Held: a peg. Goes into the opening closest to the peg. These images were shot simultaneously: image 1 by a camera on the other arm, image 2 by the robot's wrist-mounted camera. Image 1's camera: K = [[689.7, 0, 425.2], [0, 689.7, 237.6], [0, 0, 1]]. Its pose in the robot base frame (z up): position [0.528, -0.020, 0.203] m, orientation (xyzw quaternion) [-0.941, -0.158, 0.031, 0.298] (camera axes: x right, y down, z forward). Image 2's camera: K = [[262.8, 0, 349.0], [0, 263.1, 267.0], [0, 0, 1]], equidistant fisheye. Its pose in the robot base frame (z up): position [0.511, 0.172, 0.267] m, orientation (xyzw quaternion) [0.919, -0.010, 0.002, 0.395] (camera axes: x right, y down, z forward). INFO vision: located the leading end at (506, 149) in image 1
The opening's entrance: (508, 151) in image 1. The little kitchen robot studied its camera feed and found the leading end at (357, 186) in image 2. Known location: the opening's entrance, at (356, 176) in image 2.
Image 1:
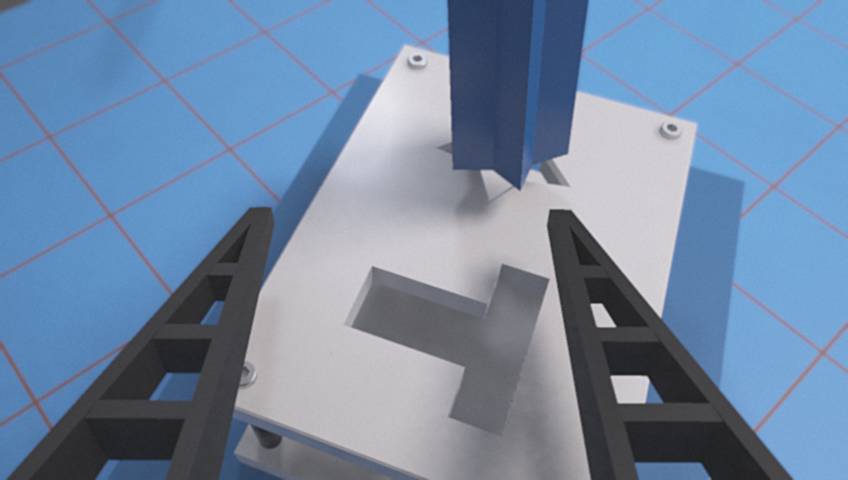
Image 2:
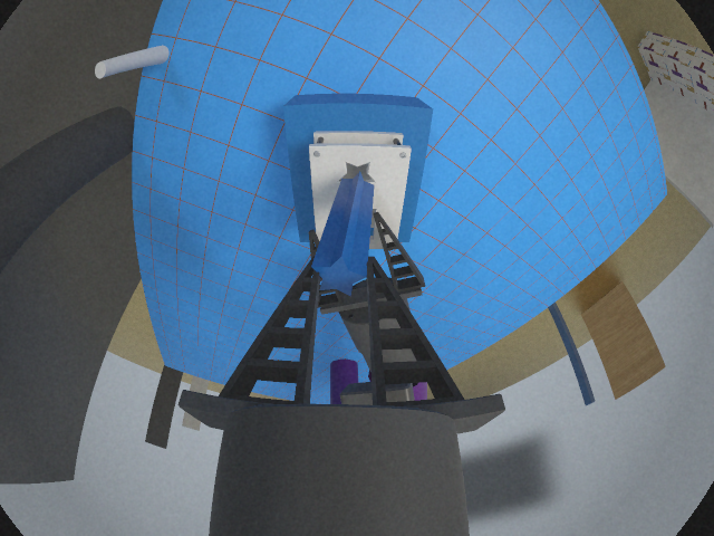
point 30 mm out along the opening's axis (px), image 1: (530, 39)
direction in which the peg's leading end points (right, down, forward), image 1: [0.05, 0.66, 0.75]
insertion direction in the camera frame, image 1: [-0.04, 0.57, 0.82]
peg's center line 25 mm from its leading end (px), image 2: (353, 202)
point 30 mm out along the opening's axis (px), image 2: (358, 197)
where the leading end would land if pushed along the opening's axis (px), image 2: (356, 182)
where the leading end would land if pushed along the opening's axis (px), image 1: (502, 168)
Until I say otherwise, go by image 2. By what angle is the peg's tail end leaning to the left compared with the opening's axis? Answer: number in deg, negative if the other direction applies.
+7
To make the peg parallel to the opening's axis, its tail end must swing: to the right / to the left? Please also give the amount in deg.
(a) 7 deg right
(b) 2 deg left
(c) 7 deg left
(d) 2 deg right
a
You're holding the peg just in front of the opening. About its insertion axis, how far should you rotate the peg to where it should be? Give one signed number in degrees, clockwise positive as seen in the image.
+28°
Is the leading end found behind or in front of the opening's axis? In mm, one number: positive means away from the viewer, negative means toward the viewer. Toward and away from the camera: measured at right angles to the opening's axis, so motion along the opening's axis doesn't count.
+5.1
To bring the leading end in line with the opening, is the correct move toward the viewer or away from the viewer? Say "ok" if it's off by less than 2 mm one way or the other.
toward
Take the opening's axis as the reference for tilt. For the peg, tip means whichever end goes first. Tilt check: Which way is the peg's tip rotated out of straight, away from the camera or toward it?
The tip is rotated 5° away from the camera.
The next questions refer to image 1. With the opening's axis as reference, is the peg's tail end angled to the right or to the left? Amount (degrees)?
left, 6 deg
